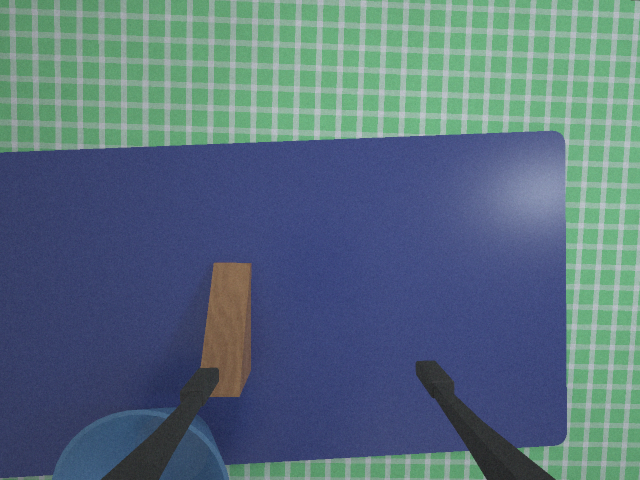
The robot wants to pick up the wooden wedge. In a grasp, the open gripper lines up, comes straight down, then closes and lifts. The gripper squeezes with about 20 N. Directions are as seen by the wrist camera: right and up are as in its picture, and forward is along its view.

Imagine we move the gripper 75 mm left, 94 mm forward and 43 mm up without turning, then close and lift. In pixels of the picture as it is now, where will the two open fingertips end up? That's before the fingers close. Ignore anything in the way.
(165, 265) and (282, 261)

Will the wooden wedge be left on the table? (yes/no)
yes

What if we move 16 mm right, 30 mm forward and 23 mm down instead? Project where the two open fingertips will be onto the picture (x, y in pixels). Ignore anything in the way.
(264, 391) and (425, 386)

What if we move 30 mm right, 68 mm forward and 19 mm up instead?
(295, 303) and (425, 299)

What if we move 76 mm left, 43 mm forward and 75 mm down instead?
(120, 463) and (270, 457)
